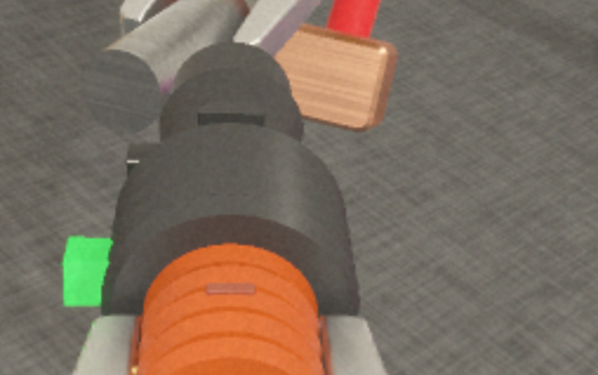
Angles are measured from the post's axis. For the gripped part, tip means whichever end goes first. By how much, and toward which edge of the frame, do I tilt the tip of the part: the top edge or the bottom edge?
6° toward the bottom edge

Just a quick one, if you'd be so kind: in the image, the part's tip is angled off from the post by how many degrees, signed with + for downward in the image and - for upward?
-6°

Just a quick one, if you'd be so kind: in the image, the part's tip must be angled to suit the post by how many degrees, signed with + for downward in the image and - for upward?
+6°

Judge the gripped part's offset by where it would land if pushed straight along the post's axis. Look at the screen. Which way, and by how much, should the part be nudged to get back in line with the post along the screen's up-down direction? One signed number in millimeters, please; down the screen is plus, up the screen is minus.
+2.5 mm

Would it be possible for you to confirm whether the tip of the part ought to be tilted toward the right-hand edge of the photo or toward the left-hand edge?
It ought to be tilted toward the right-hand edge.

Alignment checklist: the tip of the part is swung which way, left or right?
left

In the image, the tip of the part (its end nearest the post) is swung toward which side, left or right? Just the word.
left

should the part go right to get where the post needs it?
no

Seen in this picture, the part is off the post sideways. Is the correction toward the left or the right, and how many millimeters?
Toward the left, 20.0 mm

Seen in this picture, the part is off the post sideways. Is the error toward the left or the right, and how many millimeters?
Toward the right, 20.0 mm
